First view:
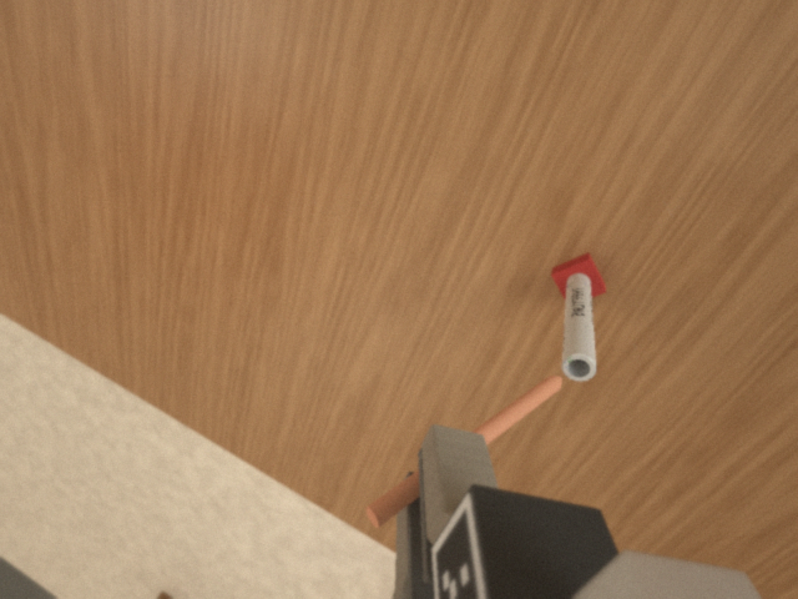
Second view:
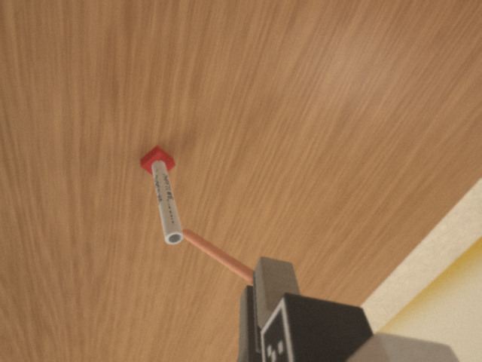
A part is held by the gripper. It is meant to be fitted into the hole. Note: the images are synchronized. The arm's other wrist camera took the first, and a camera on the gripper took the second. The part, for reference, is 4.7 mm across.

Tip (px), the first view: (559, 378)
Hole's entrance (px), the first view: (578, 368)
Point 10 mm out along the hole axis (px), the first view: (578, 388)
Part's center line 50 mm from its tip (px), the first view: (434, 471)
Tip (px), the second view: (182, 230)
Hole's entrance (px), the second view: (174, 238)
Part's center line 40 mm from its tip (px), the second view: (247, 273)
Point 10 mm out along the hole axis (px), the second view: (178, 254)
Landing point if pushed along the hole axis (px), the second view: (182, 230)
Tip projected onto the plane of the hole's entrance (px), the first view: (559, 377)
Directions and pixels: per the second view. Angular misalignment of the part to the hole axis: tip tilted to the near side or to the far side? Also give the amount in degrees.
Far side, 4.6°
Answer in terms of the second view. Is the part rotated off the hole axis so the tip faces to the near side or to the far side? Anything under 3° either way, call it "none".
Far side
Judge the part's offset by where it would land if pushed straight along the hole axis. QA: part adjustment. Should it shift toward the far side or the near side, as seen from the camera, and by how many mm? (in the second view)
Far side, 4 mm
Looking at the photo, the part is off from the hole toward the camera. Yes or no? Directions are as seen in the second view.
Yes
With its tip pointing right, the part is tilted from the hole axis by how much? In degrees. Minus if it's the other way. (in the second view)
-30.6
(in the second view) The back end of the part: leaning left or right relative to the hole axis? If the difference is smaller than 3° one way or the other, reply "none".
Right
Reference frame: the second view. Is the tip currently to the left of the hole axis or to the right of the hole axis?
Right
